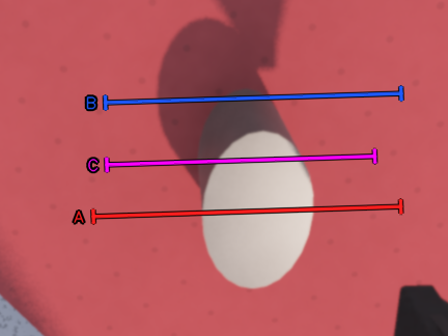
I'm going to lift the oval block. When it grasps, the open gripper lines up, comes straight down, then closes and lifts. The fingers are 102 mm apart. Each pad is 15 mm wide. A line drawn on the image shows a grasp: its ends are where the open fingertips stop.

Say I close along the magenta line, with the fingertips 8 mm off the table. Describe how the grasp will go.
It's held firmly, and lifts cleanly.
